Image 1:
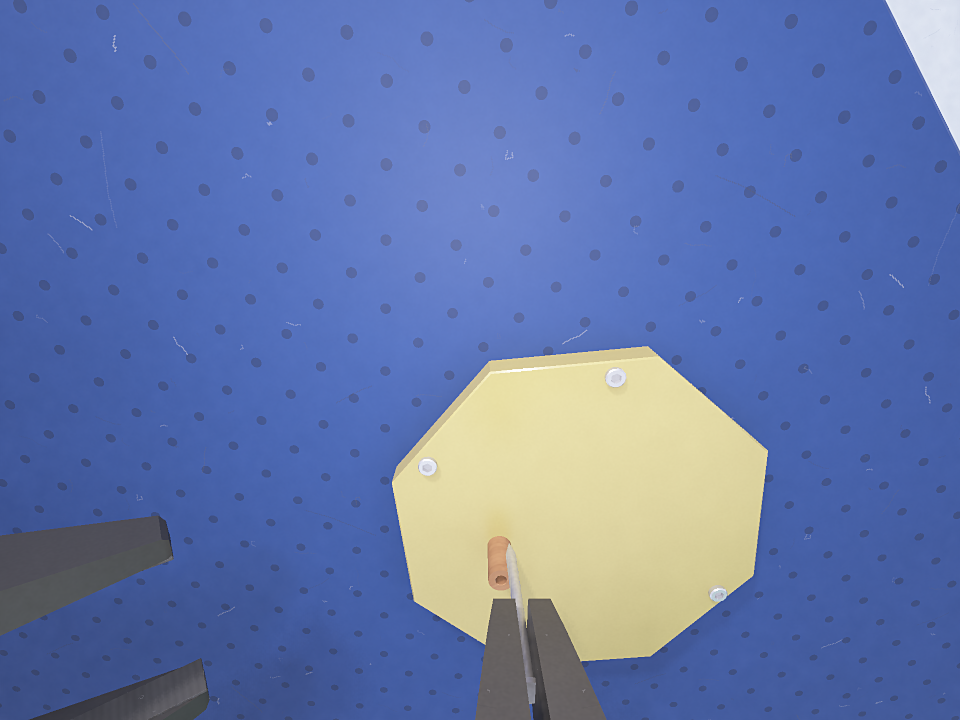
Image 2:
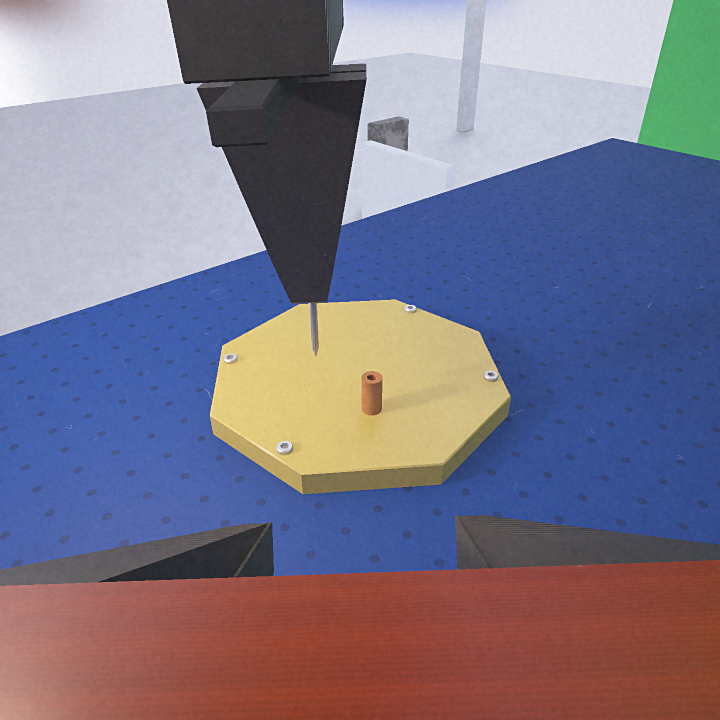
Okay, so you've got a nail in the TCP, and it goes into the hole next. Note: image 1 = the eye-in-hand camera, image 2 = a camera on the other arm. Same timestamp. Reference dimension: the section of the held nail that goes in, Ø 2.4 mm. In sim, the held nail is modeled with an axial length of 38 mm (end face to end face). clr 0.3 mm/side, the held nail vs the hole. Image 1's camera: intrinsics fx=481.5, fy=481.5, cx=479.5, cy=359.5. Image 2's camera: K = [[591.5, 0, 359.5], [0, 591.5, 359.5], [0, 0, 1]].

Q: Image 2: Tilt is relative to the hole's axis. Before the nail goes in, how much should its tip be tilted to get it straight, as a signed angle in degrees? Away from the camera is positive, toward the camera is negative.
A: +2.1°

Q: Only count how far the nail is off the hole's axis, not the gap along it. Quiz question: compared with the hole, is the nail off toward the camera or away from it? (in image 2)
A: Away from it

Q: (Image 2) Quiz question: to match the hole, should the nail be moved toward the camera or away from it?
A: Toward it

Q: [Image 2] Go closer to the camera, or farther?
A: Closer.

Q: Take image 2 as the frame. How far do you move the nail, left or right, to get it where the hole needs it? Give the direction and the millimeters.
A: 18.7 mm right
